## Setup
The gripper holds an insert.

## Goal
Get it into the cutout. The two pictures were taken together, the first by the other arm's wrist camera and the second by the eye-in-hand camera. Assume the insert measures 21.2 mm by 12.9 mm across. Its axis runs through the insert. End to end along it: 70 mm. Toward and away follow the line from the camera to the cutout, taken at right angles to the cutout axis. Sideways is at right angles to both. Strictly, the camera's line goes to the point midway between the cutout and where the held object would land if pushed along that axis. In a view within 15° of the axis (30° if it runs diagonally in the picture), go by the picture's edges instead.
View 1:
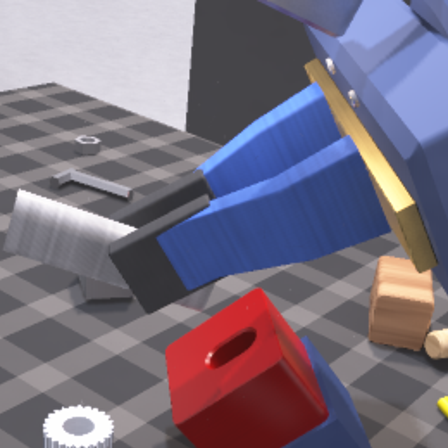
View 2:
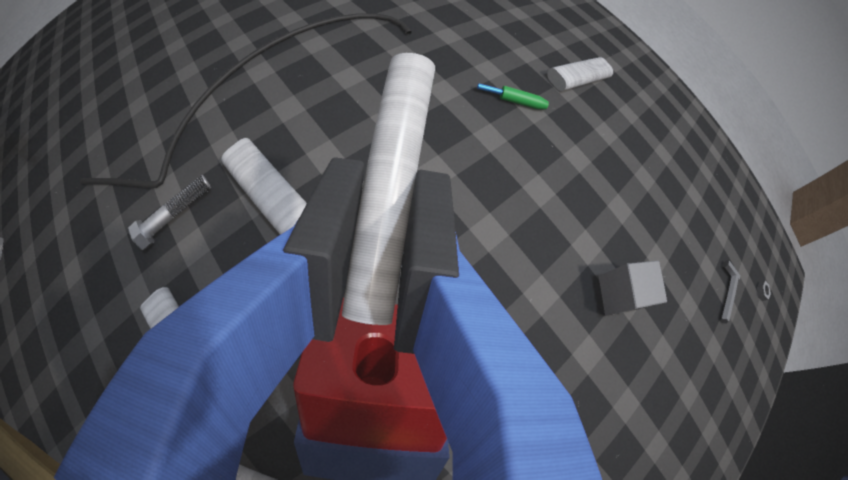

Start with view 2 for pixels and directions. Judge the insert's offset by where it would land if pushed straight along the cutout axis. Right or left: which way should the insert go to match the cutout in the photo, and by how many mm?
Right, 3.9 mm
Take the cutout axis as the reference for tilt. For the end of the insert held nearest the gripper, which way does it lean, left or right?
right
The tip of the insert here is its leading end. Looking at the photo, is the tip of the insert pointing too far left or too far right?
It's pointing too far left.
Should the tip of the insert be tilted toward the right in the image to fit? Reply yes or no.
yes
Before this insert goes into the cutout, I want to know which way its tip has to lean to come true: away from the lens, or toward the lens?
Away from the lens
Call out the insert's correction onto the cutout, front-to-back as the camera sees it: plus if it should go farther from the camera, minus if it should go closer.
+9.9 mm
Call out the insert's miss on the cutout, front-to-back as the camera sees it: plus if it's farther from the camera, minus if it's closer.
-9.9 mm
